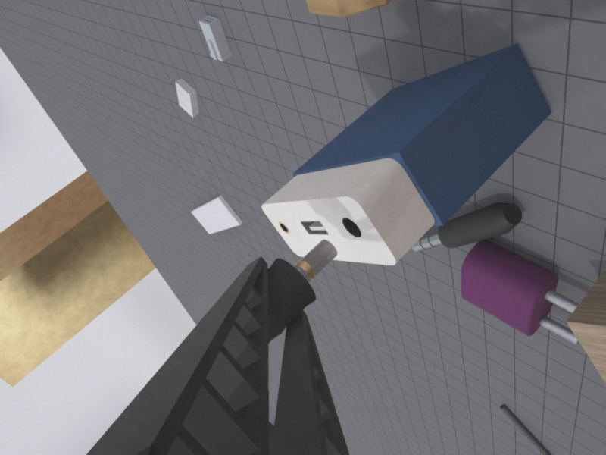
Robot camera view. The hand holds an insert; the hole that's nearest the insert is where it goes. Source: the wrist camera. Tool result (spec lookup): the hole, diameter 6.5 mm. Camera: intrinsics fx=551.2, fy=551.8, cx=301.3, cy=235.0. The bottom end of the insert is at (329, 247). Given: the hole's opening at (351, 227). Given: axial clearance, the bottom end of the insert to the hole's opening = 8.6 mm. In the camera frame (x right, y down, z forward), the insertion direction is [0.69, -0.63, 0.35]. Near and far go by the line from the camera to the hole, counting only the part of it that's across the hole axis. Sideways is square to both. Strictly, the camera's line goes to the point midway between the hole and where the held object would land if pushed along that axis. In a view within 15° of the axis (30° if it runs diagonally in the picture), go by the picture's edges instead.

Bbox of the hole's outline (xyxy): [342, 218, 360, 236]
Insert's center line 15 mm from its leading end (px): (290, 284)
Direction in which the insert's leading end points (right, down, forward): [0.69, -0.63, 0.35]
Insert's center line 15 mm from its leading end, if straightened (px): (290, 284)
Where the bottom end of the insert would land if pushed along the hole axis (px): (351, 227)
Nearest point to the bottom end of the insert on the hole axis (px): (330, 247)
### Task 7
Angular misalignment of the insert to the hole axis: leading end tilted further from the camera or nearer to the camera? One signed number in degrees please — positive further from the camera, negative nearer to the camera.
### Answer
0
